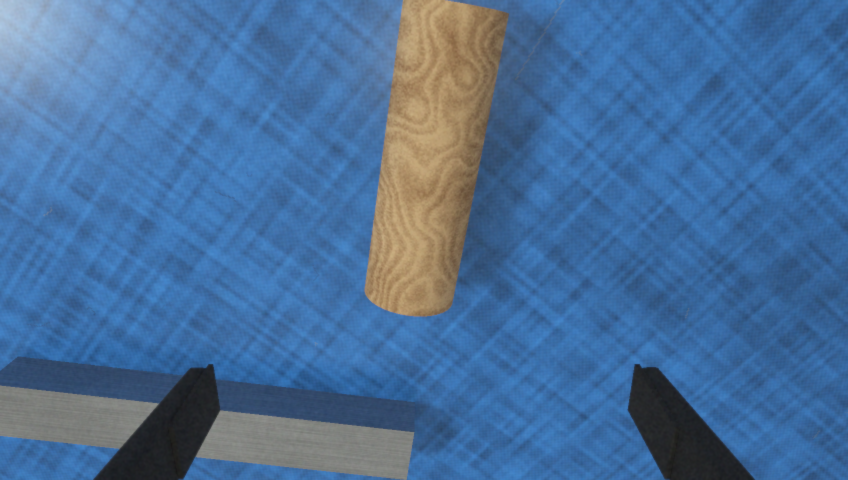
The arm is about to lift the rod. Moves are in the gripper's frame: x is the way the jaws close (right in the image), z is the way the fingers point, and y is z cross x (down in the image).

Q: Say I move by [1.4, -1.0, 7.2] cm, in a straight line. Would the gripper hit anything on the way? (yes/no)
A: no

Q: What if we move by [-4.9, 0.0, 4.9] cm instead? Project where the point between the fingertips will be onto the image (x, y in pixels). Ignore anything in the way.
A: [276, 297]

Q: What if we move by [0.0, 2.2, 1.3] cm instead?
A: [424, 425]
